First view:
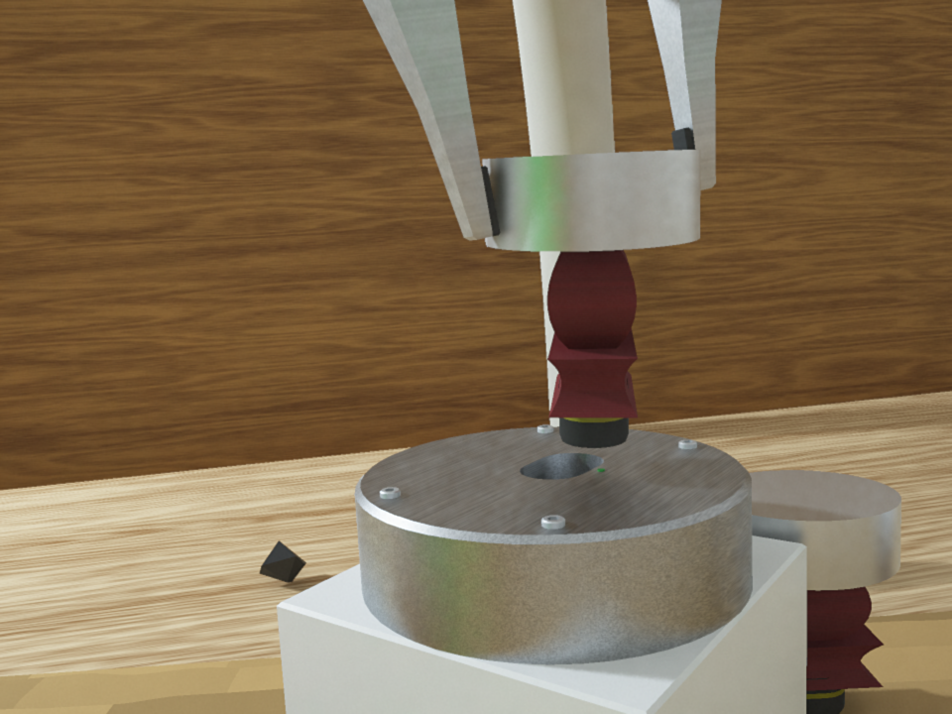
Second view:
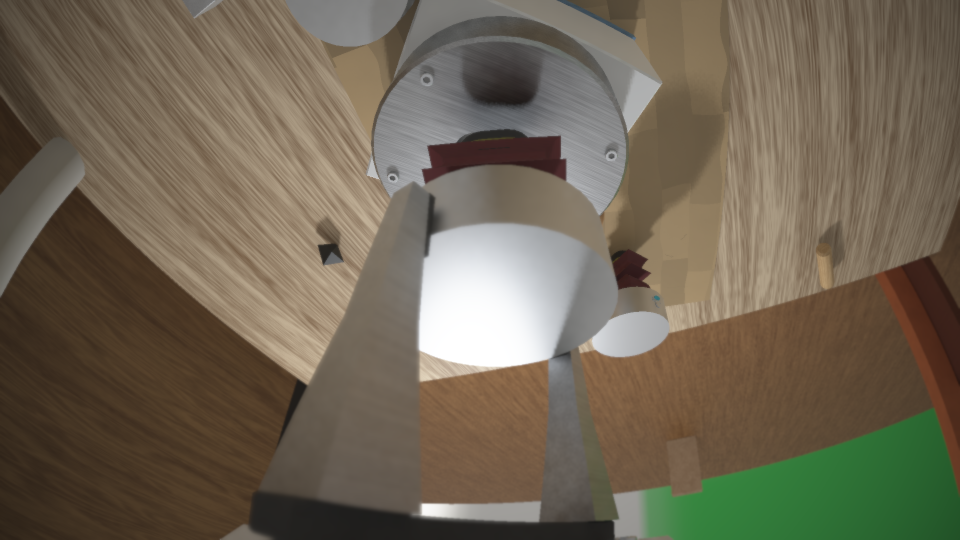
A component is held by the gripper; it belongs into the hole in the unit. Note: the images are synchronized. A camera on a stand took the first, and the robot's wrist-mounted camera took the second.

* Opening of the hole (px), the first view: (562, 465)
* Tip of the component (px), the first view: (593, 433)
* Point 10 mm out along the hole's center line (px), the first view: (560, 429)
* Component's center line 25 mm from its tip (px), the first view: (592, 340)
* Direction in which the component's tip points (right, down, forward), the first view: [0.04, 0.98, 0.20]
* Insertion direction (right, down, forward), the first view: [0.05, 0.99, 0.14]
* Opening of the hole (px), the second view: (488, 156)
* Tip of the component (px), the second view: (495, 150)
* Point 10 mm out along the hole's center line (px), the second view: (486, 171)
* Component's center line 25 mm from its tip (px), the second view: (496, 191)
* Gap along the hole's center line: 9.9 mm
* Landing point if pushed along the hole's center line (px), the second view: (497, 136)
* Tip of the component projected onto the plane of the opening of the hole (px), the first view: (595, 469)
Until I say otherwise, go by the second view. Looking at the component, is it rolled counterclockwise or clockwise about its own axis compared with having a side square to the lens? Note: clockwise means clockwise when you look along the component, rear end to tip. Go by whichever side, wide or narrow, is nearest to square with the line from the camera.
Counterclockwise
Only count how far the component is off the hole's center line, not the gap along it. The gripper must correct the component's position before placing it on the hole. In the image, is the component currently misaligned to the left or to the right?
To the right
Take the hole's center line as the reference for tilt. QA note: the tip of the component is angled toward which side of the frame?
Left
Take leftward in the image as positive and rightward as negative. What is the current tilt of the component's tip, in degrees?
3°
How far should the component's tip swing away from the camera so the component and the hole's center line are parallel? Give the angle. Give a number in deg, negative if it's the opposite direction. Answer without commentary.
-2
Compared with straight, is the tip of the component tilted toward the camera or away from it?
The tip is tilted 2° away from the camera.
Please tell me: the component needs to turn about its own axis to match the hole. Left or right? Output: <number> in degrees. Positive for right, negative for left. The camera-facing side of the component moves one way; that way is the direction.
+28
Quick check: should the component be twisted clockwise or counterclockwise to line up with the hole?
clockwise
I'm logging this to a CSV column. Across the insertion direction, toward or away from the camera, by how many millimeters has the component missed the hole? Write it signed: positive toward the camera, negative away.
9.5
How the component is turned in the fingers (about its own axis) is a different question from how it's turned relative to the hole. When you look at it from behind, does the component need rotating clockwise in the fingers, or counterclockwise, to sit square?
counterclockwise
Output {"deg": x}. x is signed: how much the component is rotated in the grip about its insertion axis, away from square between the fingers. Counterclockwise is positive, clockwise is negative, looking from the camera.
{"deg": -31}
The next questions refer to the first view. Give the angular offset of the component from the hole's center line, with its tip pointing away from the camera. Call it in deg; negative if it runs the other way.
+3
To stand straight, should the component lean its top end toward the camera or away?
away
